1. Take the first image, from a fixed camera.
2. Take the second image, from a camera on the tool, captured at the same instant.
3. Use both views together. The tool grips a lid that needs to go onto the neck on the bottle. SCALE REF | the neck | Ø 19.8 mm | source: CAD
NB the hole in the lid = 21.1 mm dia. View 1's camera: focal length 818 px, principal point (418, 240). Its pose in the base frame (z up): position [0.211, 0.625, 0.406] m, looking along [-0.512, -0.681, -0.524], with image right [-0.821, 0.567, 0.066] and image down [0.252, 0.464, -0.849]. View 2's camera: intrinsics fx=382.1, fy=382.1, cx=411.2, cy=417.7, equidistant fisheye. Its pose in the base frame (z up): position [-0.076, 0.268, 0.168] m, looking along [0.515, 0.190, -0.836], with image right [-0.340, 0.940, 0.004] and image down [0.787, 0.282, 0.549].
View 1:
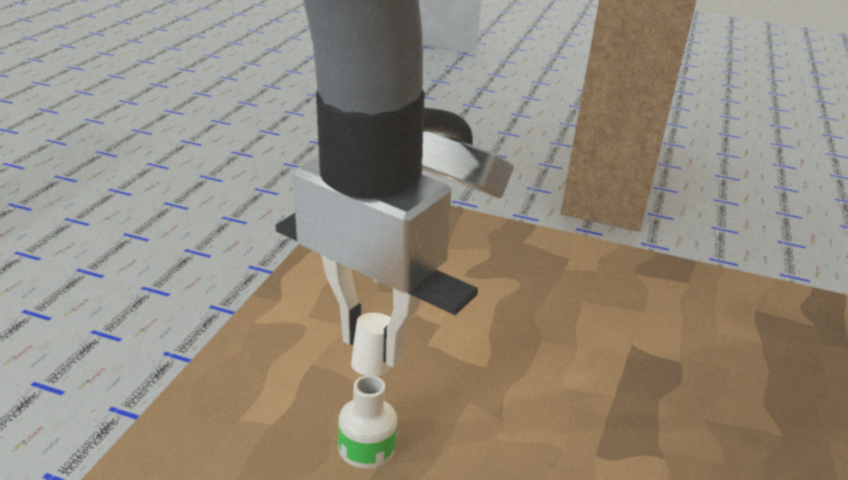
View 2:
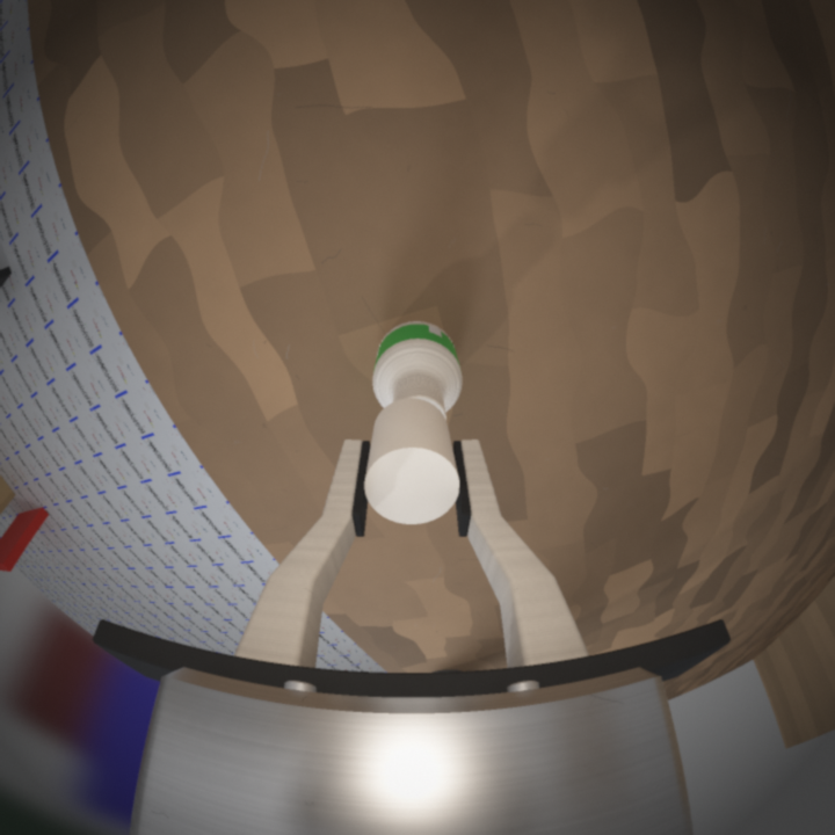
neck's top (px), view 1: (369, 385)
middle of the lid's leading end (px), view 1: (370, 365)
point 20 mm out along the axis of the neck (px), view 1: (370, 361)
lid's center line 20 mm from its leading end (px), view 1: (374, 338)
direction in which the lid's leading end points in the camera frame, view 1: [-0.15, 0.89, 0.43]
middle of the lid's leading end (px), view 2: (410, 432)
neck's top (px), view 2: (418, 420)
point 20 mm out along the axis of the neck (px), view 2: (420, 455)
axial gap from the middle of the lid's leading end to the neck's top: 12.4 mm
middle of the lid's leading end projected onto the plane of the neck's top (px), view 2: (410, 411)
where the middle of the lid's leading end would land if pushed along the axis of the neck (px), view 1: (369, 380)
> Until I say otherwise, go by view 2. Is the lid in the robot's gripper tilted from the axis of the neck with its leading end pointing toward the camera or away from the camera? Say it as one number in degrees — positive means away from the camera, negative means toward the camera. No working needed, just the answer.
+8
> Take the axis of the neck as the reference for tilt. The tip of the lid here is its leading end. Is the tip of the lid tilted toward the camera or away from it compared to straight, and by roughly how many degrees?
Away from the camera, 8°
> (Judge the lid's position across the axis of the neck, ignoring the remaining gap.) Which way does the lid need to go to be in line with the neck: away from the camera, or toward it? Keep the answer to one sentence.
It needs to go away from the camera.
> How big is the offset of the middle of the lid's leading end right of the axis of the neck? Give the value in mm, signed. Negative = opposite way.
-2.8
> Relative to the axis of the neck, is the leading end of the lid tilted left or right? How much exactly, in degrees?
left, 1°
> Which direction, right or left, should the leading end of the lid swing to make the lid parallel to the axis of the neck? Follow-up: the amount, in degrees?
right, 1°
